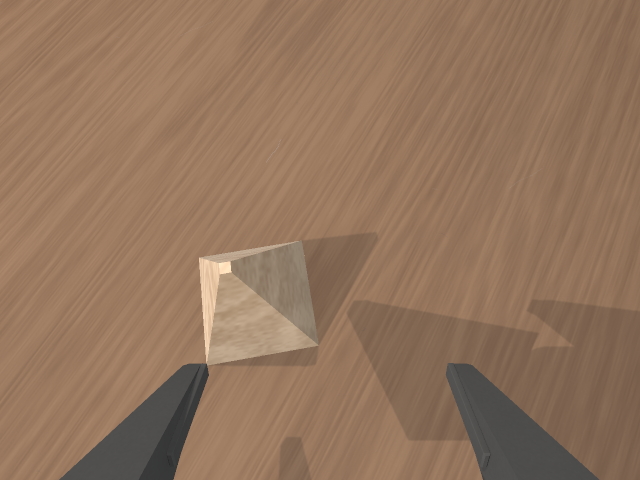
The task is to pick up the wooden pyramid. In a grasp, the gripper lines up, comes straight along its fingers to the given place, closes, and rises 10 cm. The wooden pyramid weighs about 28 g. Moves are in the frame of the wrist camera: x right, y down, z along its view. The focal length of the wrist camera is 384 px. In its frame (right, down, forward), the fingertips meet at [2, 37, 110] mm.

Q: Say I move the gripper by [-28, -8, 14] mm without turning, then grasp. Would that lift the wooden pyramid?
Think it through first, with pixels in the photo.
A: Open fingertips: [134, 330] and [344, 330]
Their height above the table: 43 mm
Way in: clear.
Between the pads: nothing. They close 9 mm short of it.
Answer: No.

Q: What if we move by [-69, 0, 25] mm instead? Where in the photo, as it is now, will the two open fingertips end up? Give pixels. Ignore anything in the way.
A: [31, 344] and [224, 344]

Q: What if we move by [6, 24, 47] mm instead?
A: [257, 388] and [424, 388]
